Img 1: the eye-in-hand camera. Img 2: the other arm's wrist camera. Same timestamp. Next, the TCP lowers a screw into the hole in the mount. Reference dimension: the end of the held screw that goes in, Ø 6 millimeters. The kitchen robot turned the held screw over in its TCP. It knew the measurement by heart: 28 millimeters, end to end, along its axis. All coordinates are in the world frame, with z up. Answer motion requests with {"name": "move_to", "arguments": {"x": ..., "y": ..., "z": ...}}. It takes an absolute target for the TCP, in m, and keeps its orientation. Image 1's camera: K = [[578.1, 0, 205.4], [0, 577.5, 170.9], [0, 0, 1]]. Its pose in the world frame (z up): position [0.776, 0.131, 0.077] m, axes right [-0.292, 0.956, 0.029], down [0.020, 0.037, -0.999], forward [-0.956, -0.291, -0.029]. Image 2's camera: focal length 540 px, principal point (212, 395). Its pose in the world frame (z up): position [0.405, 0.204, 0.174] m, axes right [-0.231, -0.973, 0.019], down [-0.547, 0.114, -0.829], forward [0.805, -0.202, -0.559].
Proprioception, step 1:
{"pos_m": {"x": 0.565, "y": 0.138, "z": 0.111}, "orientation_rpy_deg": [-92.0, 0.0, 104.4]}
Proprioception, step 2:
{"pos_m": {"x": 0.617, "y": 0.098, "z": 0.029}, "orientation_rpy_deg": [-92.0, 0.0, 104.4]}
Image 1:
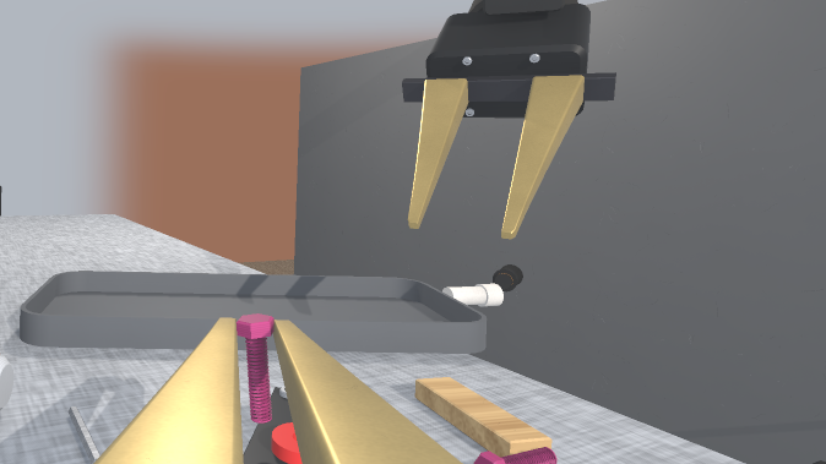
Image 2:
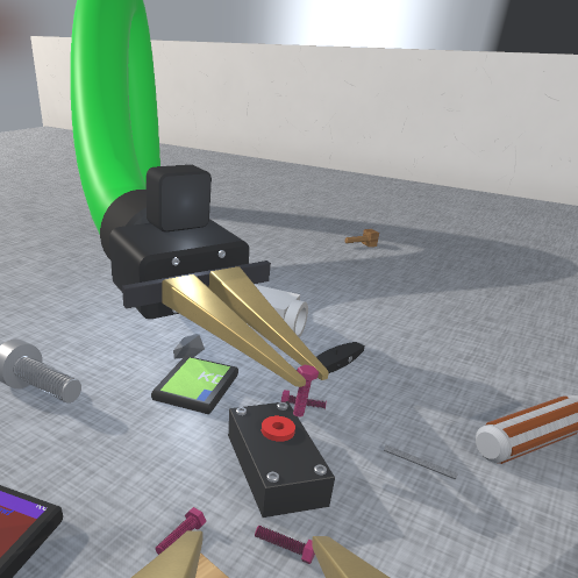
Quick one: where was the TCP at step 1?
{"x": 0.565, "y": 0.138, "z": 0.111}

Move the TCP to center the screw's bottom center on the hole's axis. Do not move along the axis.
{"name": "move_to", "arguments": {"x": 0.615, "y": 0.110, "z": 0.029}}

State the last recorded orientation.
[-92.0, 0.0, 104.4]
